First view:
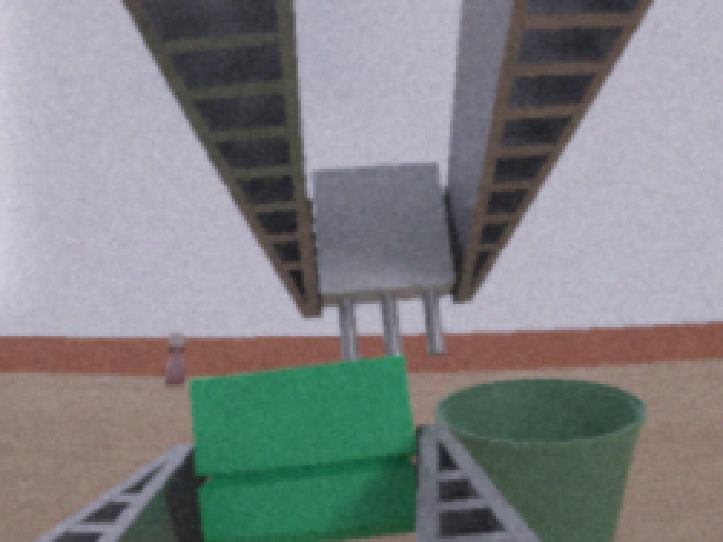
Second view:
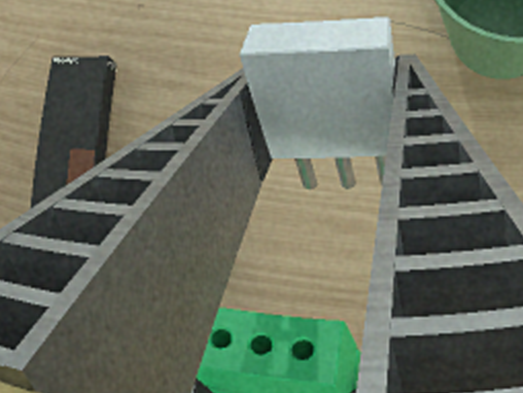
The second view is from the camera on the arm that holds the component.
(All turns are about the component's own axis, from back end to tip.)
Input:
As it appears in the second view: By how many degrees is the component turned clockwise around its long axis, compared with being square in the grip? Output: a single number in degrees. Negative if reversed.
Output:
0
